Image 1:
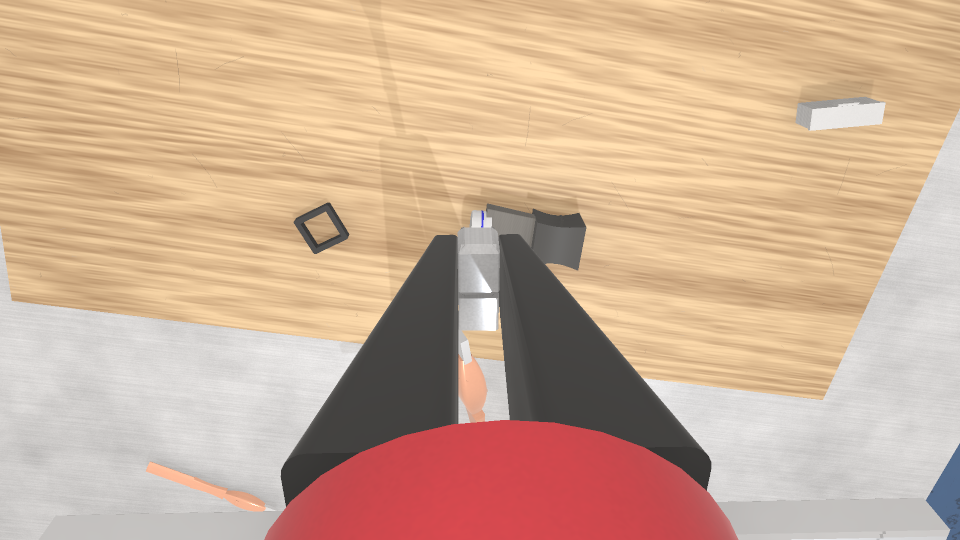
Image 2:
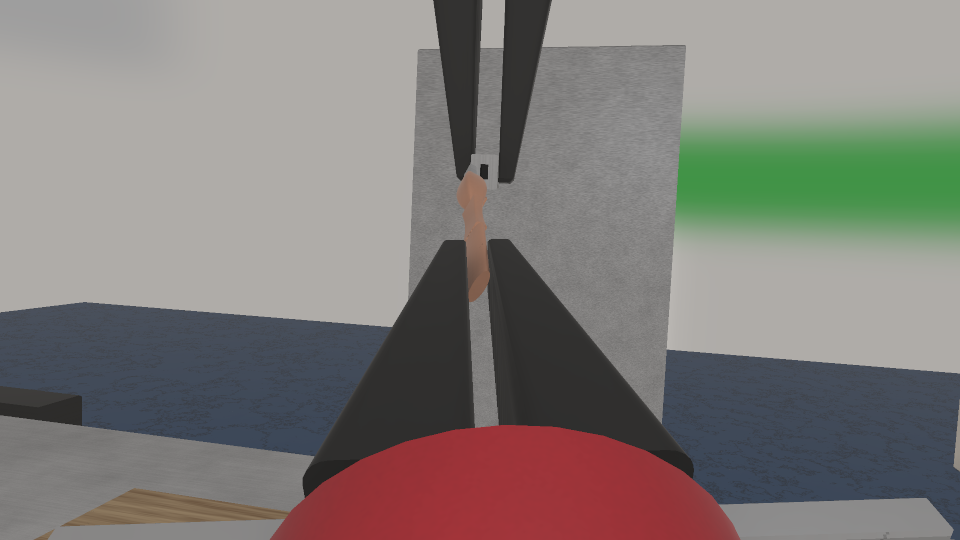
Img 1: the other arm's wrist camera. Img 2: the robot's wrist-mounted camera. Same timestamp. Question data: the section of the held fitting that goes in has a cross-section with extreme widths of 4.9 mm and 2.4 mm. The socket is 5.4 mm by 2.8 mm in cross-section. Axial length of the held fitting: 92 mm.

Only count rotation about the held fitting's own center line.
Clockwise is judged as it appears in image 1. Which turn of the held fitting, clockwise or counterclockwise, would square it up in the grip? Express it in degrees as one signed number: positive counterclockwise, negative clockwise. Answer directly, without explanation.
-29.3

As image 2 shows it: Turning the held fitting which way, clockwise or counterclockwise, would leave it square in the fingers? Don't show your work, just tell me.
counterclockwise

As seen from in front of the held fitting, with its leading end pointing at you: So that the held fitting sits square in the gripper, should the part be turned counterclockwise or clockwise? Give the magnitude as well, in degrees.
clockwise, 29.3 degrees
